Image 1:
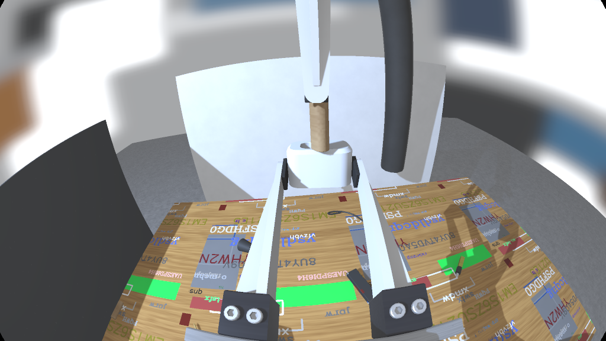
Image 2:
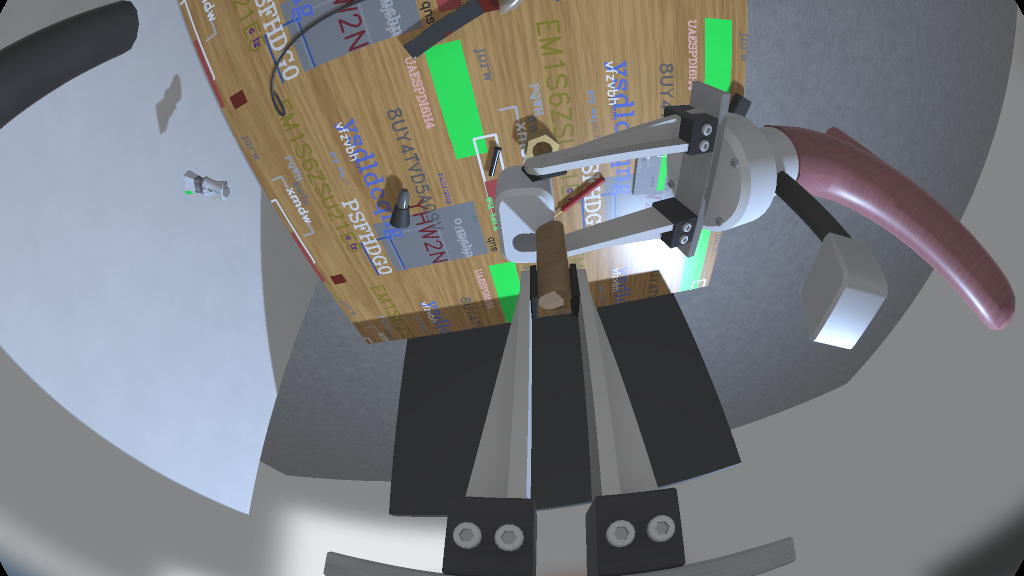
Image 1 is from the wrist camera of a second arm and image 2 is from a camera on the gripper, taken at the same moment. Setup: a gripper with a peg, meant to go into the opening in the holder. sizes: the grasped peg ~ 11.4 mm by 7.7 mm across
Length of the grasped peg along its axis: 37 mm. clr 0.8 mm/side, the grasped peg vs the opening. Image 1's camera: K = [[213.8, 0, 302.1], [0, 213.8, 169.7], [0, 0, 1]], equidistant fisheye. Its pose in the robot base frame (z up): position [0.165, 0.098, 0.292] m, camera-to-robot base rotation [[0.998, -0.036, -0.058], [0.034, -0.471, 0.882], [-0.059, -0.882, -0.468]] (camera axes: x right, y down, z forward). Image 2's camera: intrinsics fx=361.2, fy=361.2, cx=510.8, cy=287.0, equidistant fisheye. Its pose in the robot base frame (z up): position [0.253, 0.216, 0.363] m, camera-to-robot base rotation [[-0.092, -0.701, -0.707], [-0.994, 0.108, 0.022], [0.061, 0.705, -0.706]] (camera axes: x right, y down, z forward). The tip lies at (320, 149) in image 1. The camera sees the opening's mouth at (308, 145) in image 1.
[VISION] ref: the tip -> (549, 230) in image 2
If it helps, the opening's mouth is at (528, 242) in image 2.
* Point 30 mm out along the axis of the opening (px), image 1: (306, 91)
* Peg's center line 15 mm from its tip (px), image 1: (319, 120)
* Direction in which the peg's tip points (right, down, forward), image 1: [0.05, 0.92, 0.38]
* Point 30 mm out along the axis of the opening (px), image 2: (527, 297)
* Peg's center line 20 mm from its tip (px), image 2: (552, 263)
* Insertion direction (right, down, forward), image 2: [0.04, -0.71, 0.70]
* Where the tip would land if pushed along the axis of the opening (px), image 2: (549, 229)
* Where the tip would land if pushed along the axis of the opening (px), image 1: (320, 149)
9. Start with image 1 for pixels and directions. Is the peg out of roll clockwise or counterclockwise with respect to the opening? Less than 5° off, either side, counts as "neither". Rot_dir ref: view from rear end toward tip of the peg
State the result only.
Counterclockwise
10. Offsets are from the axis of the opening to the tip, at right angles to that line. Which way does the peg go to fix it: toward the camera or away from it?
Away from the camera, 8.9 mm.
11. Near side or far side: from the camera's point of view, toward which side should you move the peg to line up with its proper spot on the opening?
Far side
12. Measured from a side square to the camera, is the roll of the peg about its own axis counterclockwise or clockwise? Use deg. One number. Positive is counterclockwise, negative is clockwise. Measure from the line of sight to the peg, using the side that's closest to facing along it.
30.2
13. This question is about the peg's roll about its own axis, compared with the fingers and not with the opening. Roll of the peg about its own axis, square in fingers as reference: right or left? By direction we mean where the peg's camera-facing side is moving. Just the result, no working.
Right
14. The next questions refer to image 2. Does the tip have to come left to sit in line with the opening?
Yes
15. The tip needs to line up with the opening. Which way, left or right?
Left
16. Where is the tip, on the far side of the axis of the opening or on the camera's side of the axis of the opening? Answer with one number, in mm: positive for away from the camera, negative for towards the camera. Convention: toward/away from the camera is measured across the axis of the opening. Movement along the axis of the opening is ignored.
-6.2
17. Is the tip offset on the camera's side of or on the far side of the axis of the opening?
Camera's side
